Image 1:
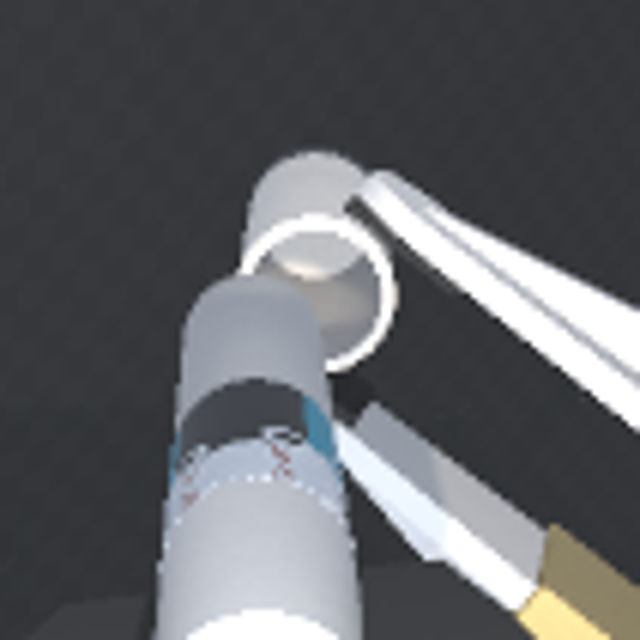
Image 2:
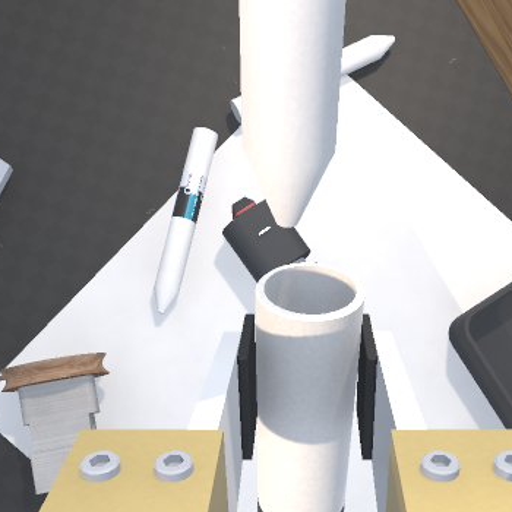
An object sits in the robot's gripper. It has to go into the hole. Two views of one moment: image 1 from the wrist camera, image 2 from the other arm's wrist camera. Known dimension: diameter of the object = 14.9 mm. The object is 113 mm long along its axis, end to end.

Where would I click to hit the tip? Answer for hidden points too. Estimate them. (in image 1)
[251, 312]
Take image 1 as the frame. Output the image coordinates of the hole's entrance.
[315, 296]
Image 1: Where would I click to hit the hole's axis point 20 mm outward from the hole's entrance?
[315, 333]
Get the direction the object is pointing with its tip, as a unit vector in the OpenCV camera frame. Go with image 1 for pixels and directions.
[-0.01, -0.22, 0.97]
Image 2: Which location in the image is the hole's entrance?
[310, 288]
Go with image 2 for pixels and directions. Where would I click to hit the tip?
[287, 222]
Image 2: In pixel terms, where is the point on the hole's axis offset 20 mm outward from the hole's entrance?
[315, 178]
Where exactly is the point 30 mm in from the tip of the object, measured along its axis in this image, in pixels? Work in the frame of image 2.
[291, 36]
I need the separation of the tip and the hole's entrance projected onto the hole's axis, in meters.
0.009 m
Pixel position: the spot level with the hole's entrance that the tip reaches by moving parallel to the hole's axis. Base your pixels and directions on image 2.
[286, 270]
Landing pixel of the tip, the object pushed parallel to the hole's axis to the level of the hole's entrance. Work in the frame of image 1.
[254, 295]
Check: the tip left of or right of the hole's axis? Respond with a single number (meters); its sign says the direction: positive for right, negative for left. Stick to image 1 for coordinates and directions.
-0.007
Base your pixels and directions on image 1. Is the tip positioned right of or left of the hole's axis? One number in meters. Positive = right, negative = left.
-0.007
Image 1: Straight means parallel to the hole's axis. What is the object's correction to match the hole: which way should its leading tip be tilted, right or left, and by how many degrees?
Right, 2.0 degrees
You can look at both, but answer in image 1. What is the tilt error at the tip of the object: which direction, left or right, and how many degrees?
Left, 2.0°
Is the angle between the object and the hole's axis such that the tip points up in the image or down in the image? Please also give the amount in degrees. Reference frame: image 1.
up, 1.1°
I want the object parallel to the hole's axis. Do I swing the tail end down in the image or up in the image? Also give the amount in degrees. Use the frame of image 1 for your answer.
up, 1.1°
